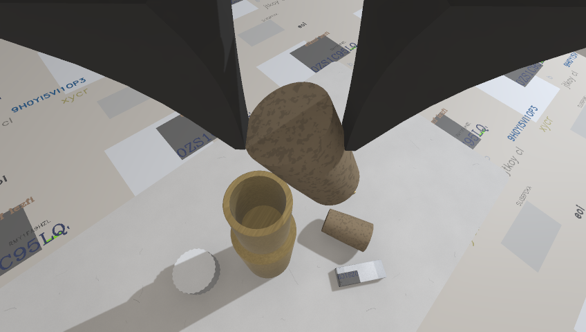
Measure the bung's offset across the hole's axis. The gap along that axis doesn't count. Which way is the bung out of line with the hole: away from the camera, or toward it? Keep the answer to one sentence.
It is out of line away from the camera.

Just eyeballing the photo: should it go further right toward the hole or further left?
It should go further left.

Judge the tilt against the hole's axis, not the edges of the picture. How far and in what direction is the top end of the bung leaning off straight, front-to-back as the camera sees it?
5° toward the camera

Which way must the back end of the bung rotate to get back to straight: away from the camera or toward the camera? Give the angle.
Away from the camera, 5°

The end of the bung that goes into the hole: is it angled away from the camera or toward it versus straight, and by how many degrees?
Away from the camera, 5°

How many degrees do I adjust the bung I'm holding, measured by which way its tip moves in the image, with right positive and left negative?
-28°

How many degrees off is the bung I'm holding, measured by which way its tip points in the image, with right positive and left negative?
28°
